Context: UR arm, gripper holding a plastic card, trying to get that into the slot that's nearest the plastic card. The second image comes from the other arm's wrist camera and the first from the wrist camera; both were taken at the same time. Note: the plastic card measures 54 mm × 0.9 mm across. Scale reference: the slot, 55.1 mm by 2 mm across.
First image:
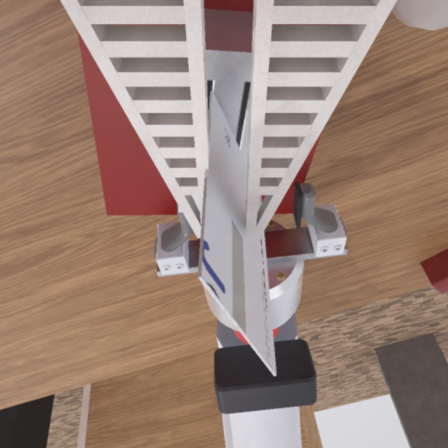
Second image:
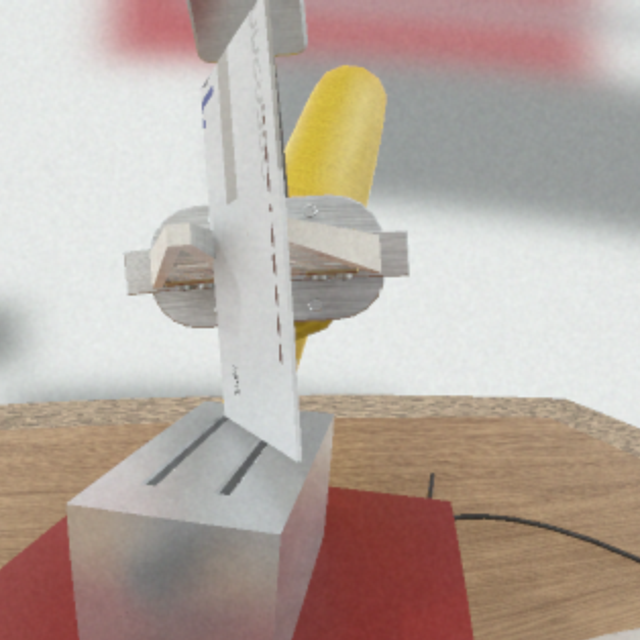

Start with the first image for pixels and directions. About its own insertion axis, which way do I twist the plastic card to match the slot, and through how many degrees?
Clockwise, through 29 degrees.
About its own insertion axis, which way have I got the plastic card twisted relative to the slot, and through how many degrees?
Counterclockwise, through 29 degrees.
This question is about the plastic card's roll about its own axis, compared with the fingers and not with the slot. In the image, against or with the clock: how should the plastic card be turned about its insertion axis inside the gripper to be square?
with the clock
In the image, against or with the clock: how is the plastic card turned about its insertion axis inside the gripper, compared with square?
against the clock
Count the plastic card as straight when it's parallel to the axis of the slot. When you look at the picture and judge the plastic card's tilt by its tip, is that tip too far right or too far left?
The tip is too far right.
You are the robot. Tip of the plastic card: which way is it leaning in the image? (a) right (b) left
a
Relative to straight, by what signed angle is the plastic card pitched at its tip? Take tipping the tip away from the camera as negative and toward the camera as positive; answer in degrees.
-5°
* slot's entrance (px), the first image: (238, 144)
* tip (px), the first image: (238, 148)
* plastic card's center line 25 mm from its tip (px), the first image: (239, 186)
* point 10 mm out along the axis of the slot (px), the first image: (241, 159)
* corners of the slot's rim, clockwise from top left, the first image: (245, 83), (250, 84), (232, 191), (228, 191)
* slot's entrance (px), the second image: (257, 449)
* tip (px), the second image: (256, 435)
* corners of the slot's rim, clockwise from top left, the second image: (276, 418), (284, 419), (228, 493), (217, 492)
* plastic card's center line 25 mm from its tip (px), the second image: (247, 319)
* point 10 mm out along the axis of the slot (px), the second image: (259, 404)
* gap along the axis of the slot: 3.0 mm
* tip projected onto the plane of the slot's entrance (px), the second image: (255, 448)
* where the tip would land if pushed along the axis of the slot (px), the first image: (237, 143)
